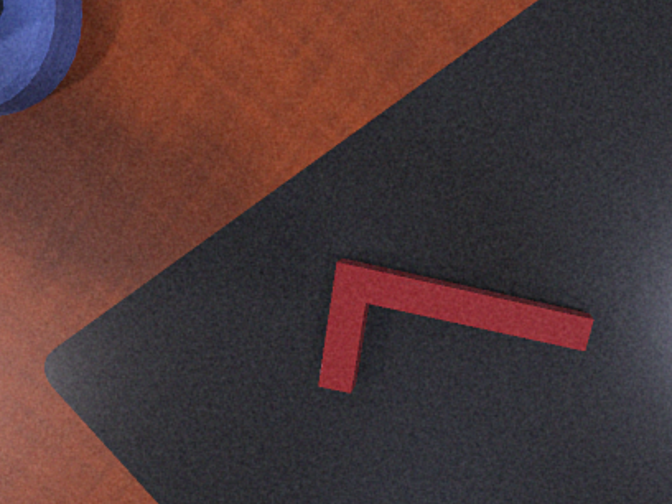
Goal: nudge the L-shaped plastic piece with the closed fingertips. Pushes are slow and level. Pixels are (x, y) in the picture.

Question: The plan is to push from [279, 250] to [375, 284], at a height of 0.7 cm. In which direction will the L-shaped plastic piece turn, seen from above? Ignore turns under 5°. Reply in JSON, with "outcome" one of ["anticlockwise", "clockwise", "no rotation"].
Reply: {"outcome": "no rotation"}
